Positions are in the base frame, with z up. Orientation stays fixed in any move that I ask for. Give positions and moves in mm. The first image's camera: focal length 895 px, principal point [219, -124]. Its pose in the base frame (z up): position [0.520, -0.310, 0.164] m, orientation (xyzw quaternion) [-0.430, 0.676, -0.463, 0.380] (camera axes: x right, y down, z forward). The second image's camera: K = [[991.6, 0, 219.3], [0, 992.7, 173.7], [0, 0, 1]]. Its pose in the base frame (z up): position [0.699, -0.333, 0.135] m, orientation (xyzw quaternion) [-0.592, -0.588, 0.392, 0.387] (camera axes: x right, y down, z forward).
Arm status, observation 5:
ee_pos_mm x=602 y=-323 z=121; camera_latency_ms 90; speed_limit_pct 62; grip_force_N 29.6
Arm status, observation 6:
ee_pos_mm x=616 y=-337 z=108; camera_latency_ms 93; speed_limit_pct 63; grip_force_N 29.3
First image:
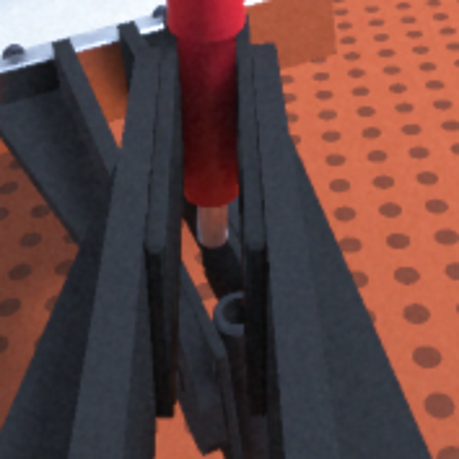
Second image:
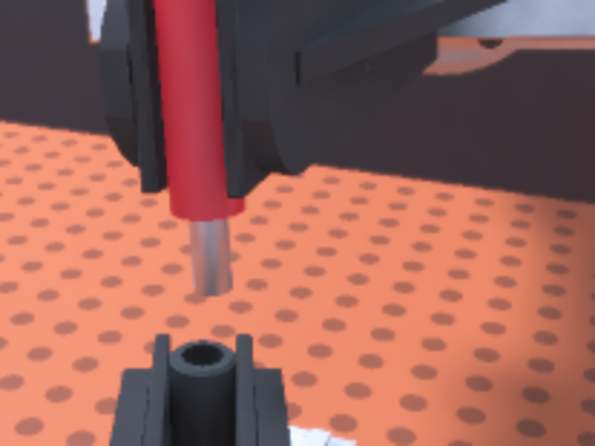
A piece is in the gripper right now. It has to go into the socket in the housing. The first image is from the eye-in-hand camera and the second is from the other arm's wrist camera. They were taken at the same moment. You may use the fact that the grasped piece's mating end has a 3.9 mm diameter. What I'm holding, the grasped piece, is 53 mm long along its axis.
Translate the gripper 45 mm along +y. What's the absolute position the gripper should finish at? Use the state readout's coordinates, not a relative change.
x=616 y=-292 z=108

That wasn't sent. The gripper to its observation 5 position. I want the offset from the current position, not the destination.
x=-14 y=14 z=13
